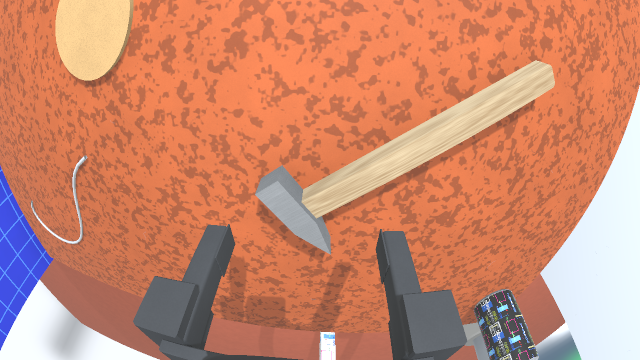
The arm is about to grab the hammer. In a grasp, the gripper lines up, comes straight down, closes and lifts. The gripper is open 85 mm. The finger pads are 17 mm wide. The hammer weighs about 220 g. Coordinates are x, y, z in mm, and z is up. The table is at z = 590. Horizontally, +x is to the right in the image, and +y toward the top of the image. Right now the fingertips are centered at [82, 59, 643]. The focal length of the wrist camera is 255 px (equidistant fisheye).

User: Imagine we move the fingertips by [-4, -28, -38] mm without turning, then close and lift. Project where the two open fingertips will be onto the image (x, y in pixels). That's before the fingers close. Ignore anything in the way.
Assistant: [249, 225] and [360, 228]

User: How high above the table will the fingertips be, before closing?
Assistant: 14 mm

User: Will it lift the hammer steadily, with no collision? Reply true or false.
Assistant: true
